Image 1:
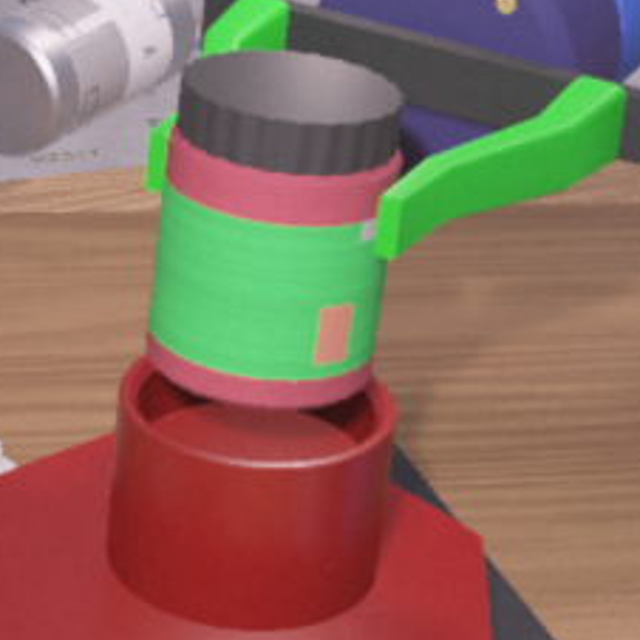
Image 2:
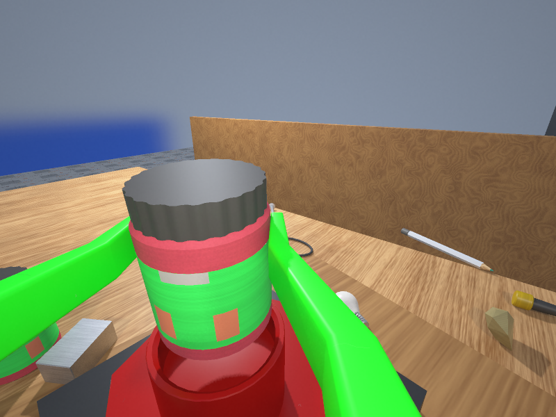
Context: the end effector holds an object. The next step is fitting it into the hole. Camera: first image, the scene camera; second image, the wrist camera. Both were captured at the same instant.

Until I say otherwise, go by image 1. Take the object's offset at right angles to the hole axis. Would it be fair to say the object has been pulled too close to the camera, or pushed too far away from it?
pulled
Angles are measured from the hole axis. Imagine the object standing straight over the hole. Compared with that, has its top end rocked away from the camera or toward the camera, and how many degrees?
Away from the camera, 3 degrees.
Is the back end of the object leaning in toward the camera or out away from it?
away
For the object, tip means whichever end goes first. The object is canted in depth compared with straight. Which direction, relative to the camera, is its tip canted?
Toward the camera
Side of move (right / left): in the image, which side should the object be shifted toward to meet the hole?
Right
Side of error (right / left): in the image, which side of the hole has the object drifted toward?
Left
